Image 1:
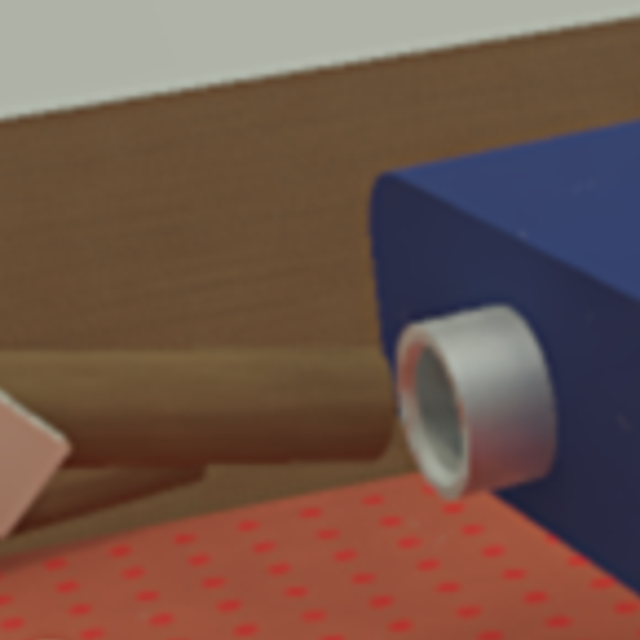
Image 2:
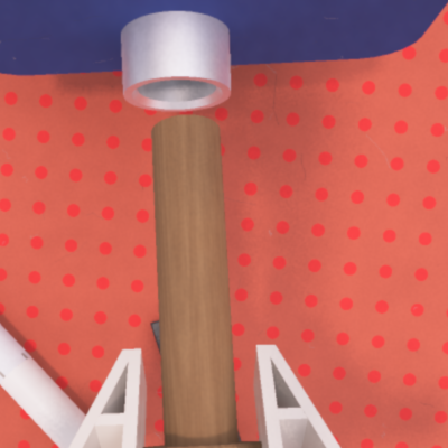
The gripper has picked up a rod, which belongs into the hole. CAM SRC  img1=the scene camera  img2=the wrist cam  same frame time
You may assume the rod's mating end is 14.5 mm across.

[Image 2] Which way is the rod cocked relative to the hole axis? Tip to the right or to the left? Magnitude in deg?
left, 0.8°

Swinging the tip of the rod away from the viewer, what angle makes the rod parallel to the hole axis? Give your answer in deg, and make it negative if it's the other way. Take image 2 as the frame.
-12.5

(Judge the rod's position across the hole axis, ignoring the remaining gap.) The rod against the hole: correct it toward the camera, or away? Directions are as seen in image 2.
away

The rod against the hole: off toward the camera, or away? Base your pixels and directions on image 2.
toward the camera
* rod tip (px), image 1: x=372, y=404
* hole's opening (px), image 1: x=431, y=412
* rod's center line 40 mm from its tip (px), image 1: x=77, y=409
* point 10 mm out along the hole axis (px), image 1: x=361, y=429
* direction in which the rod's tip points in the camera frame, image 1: [0.90, 0.05, 0.44]
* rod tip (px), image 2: x=185, y=132
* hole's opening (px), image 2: x=177, y=95
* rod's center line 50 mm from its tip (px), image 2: x=197, y=367
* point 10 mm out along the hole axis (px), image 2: x=178, y=142
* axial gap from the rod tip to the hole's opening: 8.8 mm
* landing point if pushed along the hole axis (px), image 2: x=184, y=89
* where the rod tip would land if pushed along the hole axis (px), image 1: x=434, y=390

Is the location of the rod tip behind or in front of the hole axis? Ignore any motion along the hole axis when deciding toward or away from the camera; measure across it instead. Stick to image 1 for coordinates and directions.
in front

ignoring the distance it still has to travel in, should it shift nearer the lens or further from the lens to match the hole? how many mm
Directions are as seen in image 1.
further from the lens, 2.8 mm
